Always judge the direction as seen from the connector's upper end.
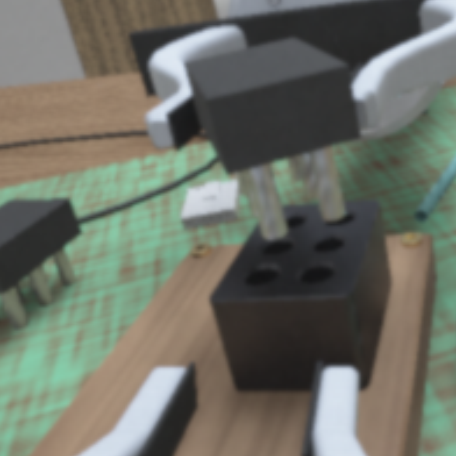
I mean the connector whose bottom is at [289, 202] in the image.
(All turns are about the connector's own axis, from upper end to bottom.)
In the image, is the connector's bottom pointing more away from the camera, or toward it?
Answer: Away
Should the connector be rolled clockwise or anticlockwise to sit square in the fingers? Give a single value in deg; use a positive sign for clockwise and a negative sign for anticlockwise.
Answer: 30.2
